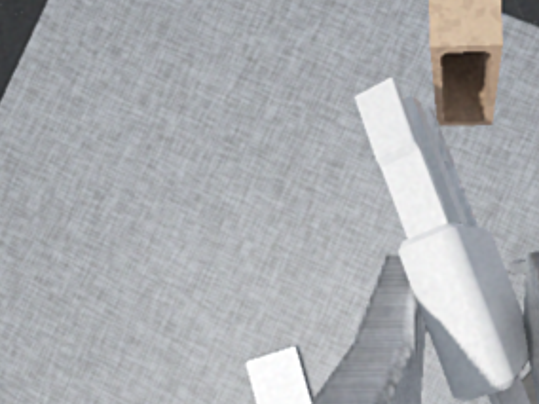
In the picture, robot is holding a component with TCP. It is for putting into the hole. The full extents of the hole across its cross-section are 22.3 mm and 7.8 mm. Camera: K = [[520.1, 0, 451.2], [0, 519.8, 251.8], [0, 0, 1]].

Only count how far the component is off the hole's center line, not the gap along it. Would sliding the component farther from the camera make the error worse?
No

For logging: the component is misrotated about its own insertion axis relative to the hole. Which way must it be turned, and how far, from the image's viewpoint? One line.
clockwise 18 degrees

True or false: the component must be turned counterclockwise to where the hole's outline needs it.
False

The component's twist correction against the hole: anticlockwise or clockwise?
The twist correction is clockwise.

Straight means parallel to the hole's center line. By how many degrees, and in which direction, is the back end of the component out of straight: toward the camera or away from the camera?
7°, away from the camera

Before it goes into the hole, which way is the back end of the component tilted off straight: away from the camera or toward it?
The back end is tilted 7° away from the camera.

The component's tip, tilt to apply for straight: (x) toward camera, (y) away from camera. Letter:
y

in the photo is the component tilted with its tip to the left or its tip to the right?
left

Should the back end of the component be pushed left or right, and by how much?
Left, 20°

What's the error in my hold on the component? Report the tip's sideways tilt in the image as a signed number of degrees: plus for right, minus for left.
-20°

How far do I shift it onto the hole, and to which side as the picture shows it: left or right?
11 mm to the right

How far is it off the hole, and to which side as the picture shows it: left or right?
11 mm to the left

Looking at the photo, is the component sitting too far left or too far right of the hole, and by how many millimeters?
Too far left, 11 mm

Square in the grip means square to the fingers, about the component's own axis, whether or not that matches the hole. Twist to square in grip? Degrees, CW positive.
+17°
